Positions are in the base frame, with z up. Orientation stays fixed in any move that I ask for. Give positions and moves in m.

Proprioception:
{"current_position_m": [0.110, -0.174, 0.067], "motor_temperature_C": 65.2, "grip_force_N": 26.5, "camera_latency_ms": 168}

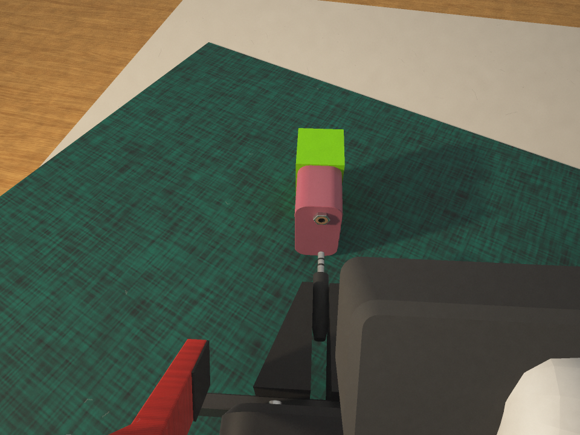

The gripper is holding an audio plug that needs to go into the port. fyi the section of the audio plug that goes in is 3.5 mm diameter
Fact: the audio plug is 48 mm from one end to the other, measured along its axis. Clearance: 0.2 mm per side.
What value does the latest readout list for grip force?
26.5 N
